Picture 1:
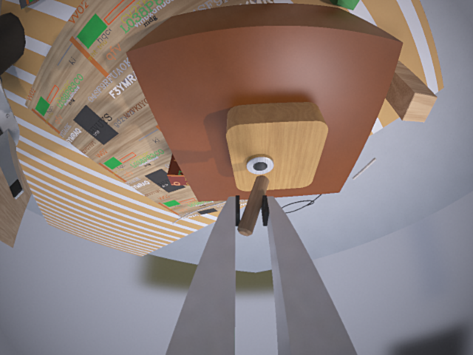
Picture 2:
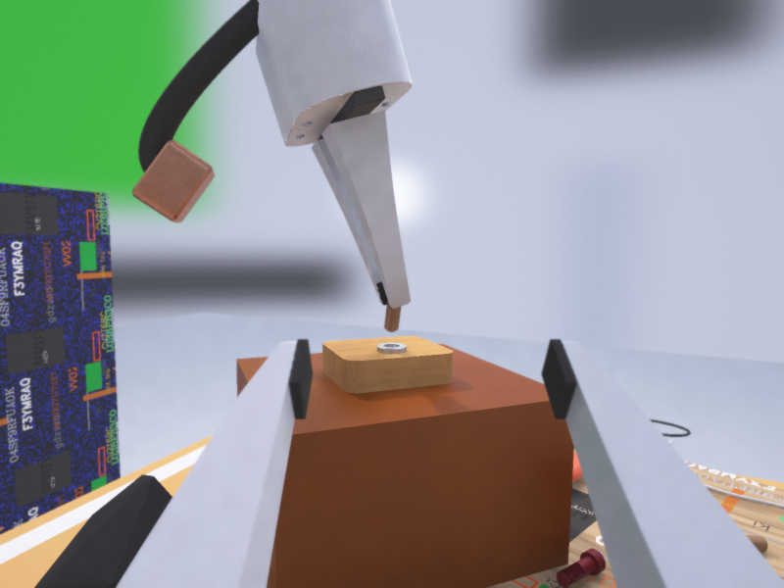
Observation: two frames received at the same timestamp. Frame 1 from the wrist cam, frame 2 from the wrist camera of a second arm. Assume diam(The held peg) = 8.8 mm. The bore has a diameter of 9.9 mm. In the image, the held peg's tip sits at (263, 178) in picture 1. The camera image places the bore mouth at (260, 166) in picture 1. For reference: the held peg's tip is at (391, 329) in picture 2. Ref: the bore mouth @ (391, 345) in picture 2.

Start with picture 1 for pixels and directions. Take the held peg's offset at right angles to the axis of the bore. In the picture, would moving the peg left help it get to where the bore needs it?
Yes
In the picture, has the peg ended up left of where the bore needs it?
No
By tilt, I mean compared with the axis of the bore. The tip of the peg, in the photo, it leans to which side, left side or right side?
right
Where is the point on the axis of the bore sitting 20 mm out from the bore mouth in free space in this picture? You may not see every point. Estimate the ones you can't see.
(262, 192)
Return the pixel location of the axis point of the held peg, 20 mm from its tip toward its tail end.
(254, 204)
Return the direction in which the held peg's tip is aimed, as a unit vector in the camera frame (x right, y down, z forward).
[0.33, -0.78, 0.53]
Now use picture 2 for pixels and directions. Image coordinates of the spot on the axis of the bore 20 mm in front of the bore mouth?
(392, 313)
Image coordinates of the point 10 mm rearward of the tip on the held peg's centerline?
(392, 315)
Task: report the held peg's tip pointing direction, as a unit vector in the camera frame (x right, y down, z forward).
[-0.11, 0.90, 0.41]
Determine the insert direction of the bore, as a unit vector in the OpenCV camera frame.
[-0.01, 0.99, 0.10]
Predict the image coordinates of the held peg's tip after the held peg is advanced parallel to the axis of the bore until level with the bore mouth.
(390, 345)
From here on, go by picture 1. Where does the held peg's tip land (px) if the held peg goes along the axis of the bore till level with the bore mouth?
(262, 166)
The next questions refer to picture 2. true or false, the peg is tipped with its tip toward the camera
false
